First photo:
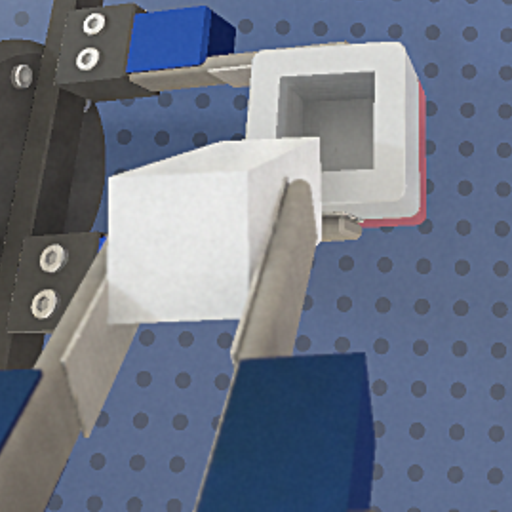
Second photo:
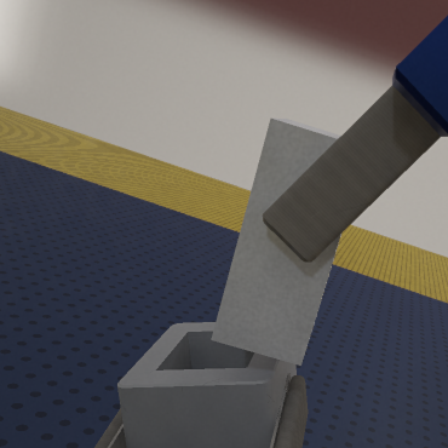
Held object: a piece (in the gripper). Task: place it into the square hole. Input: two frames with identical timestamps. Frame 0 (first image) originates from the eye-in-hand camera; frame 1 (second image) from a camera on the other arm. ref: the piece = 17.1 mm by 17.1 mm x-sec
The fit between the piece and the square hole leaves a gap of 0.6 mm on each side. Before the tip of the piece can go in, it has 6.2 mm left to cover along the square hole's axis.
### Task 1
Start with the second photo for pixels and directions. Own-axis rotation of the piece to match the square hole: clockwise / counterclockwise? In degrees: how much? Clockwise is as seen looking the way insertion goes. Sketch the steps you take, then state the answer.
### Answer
Across its tip, its midline runs from (224, 322) to (307, 346)
Matched to the square hole, that would run from (224, 322) to (307, 346)
So it's rolled about 0°
Final answer: 0°
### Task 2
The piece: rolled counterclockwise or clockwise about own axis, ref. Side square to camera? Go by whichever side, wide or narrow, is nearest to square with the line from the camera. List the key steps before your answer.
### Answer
Across its tip, its midline runs from (224, 322) to (307, 346)
Square to the camera, that would run from (223, 324) to (307, 344)
So it's rolled about 5° clockwise
Final answer: clockwise
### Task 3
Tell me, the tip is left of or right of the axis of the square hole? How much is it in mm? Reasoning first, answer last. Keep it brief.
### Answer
Tip at (266, 334), square hole at (215, 348)
Gap along the axis ≈ 6.2 mm
Pushed straight in, it lands at (268, 362)
Its miss has a component of 51.7 px right
Scale that way ≈ 4.97 px/mm
Offset = 51.7 / 4.97 = 10.4 mm
Final answer: right, 10.4 mm
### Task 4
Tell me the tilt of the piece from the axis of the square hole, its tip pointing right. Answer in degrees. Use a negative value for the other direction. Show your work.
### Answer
Tip at (266, 334)
30 mm back along its center line: (307, 192)
If it were straight, that would be at (254, 185)
The difference has a component of 51.4 px right
At about 5.35 px/mm, that's 51.4 / 5.35 = 9.6 mm
Its tail end leans asin(9.6 / 30) = 19° that way, so its tip points left
Final answer: -19
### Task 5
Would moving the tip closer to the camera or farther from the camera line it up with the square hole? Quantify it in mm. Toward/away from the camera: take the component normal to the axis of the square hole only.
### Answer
farther, 10.8 mm
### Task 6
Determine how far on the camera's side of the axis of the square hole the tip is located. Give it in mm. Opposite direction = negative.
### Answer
+10.8
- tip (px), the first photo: (271, 190)
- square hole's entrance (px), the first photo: (325, 121)
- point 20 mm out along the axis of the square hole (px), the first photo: (296, 90)
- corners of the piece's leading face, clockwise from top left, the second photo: (235, 307), (312, 329), (301, 365), (211, 340)
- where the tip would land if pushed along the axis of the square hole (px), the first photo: (281, 196)
